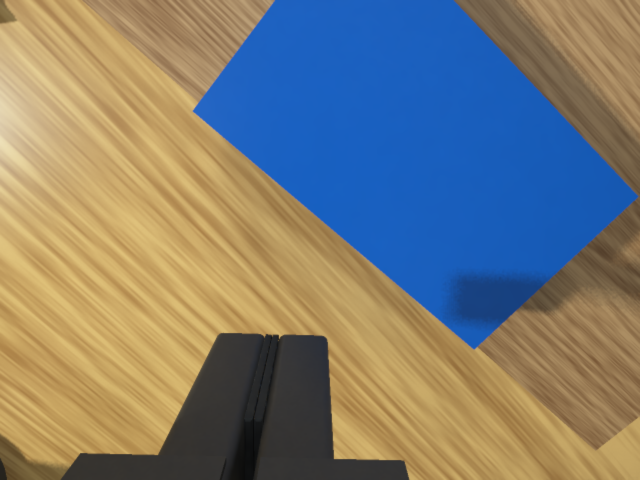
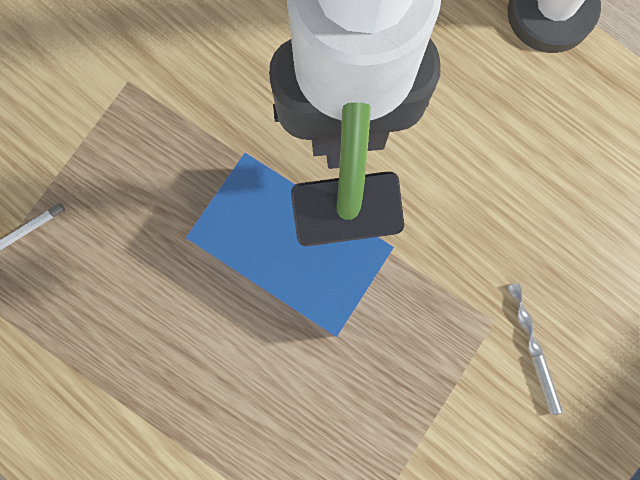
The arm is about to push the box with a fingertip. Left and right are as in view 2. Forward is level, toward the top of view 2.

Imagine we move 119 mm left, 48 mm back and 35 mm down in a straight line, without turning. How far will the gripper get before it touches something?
All the way
